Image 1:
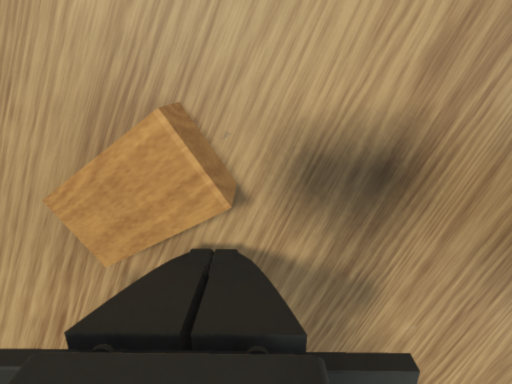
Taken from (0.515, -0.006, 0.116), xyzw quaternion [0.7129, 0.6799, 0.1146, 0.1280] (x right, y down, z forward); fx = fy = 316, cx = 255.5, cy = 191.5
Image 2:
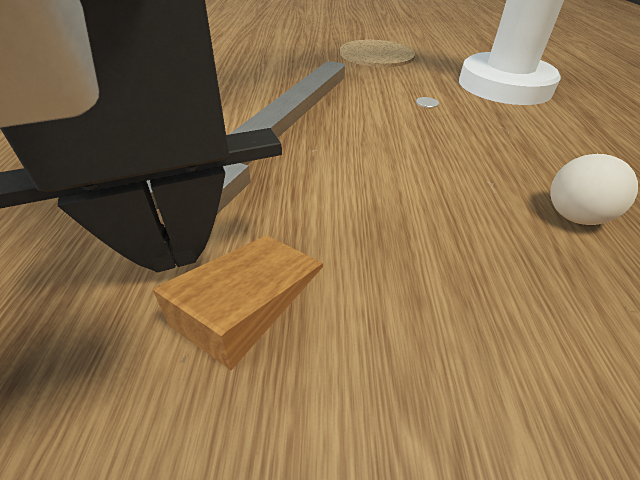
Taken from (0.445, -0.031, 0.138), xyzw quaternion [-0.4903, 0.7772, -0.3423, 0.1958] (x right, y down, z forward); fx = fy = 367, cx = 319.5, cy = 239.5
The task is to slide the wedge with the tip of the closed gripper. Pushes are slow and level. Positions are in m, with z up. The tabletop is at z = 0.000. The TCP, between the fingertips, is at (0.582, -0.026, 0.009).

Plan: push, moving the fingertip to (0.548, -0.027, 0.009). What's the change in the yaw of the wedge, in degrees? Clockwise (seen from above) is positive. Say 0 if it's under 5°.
-26

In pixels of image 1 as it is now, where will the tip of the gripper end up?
(204, 182)

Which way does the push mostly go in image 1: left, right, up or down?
up

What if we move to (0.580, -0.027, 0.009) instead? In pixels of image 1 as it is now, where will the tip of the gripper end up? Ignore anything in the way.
(213, 259)

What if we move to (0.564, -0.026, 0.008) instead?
(210, 220)
